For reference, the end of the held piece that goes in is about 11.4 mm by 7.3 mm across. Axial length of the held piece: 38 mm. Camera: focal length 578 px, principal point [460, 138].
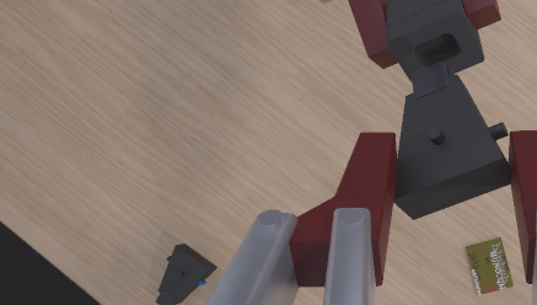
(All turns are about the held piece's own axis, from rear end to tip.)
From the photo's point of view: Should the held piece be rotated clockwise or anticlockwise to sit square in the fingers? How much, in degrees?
Clockwise, 23°
